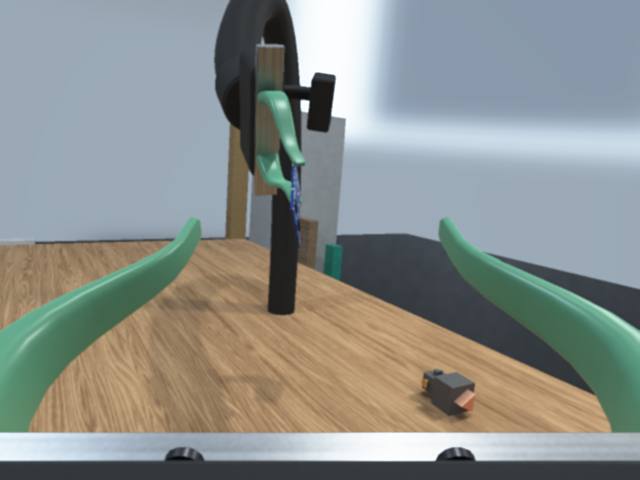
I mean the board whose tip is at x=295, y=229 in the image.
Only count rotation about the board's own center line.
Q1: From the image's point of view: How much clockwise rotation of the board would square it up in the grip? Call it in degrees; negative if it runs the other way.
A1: 12

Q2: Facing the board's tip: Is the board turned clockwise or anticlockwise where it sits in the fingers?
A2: anticlockwise

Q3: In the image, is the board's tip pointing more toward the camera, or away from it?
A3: toward

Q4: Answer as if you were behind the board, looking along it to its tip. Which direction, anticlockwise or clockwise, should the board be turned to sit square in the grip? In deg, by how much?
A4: anticlockwise, 12°
